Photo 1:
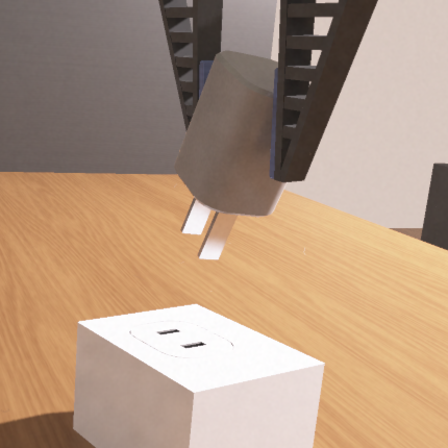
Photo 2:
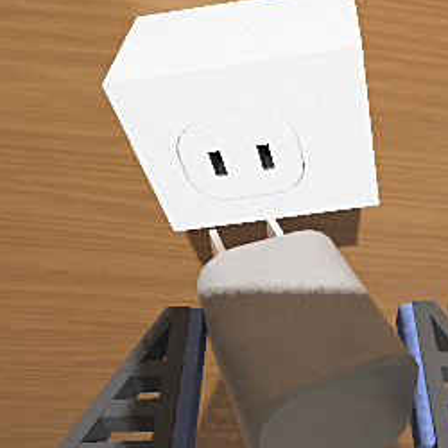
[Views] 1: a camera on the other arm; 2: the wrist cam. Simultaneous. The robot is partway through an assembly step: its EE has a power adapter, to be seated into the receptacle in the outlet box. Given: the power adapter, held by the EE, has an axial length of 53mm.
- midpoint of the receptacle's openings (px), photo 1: [180, 338]
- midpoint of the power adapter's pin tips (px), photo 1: [198, 245]
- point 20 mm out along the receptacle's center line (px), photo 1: [186, 274]
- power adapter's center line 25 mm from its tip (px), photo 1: [230, 170]
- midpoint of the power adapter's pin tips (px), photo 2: [242, 233]
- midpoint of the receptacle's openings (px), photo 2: [241, 160]
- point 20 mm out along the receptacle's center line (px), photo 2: [235, 211]
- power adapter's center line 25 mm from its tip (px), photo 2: [280, 308]
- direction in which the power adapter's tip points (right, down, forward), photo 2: [-0.41, -0.58, 0.70]
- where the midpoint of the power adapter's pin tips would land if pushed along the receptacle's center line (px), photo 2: [251, 154]
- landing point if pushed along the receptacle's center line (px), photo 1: [190, 340]
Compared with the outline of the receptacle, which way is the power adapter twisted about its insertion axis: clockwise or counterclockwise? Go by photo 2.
It's twisted clockwise.
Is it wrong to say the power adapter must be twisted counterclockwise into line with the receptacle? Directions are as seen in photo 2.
No
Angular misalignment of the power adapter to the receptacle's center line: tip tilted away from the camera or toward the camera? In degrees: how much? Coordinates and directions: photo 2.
11° away
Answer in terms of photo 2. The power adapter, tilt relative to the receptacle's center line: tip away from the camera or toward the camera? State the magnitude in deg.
11° away
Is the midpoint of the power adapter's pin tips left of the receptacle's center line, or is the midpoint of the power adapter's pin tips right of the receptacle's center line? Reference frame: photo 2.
right
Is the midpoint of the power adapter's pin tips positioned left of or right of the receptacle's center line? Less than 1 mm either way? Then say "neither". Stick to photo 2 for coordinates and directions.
right
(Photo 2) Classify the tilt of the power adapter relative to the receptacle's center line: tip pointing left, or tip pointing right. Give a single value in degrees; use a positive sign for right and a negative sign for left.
-20
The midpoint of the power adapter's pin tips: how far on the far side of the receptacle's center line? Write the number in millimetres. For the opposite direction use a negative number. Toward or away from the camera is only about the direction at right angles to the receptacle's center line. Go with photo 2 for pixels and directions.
-2.3
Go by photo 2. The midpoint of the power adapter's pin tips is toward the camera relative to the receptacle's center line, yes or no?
yes
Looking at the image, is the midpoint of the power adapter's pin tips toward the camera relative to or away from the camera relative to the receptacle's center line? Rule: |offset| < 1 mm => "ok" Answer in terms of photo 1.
toward
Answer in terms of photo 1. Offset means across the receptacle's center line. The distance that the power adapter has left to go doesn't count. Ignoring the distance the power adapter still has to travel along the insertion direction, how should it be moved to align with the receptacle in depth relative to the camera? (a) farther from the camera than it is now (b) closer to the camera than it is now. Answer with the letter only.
a
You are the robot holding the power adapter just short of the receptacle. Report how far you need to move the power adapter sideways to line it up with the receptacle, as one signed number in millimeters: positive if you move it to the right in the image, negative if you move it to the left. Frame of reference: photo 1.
-2.9 mm
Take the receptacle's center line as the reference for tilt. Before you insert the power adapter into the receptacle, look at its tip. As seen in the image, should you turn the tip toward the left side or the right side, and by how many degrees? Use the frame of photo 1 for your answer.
The right side, 16 degrees
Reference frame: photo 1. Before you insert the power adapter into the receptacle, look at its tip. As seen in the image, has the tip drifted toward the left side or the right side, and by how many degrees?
The left side, 16 degrees
